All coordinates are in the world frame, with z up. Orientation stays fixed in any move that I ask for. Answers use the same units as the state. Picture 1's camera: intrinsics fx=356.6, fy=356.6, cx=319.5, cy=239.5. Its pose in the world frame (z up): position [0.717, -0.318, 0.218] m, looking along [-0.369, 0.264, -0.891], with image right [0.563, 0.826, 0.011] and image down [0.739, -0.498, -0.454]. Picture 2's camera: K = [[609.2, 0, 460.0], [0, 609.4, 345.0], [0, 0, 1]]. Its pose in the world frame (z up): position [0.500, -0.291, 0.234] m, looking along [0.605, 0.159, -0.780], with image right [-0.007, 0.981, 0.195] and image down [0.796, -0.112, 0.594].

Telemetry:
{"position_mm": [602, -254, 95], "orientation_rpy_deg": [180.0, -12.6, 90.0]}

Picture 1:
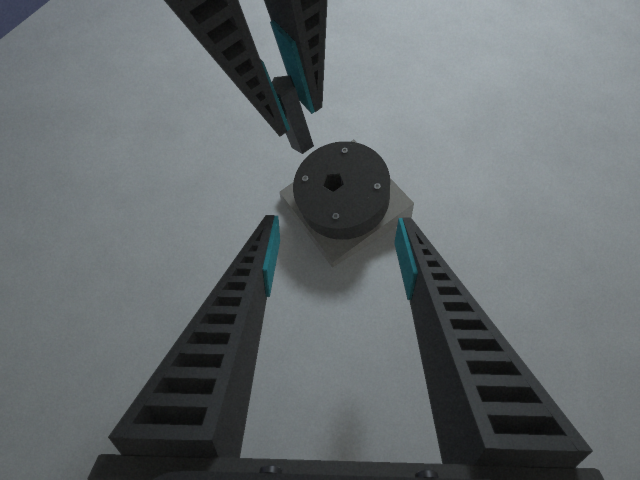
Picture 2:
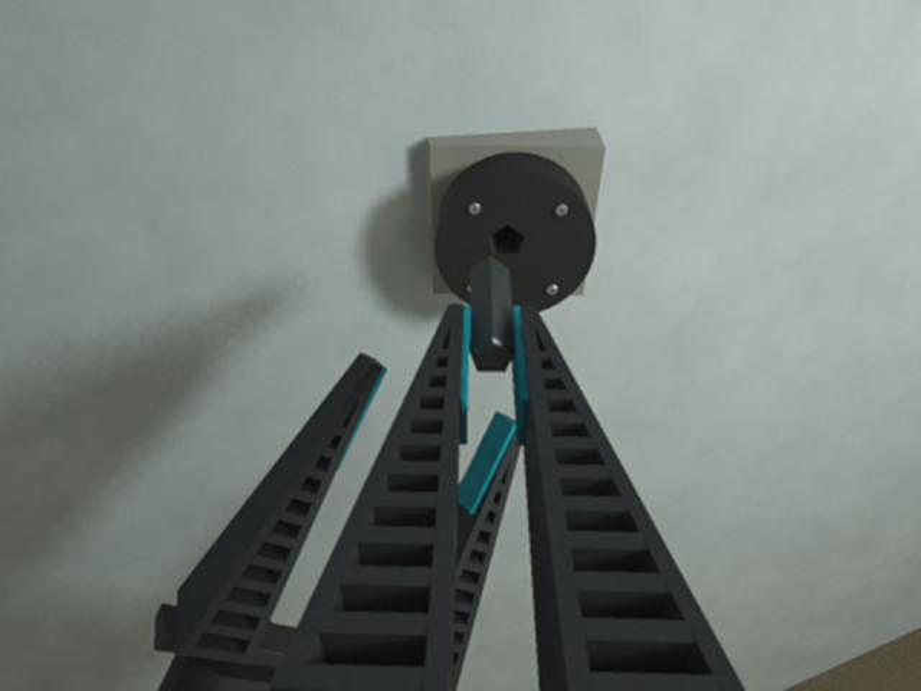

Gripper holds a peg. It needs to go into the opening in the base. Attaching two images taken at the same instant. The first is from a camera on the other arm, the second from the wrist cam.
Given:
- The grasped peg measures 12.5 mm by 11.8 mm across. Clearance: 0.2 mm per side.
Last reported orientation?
[180.0, -12.6, 90.0]

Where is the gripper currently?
[602, -254, 95]

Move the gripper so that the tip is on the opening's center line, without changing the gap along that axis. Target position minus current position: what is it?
[9, 7, 2]

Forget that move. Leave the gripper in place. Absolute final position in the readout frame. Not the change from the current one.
[602, -254, 95]
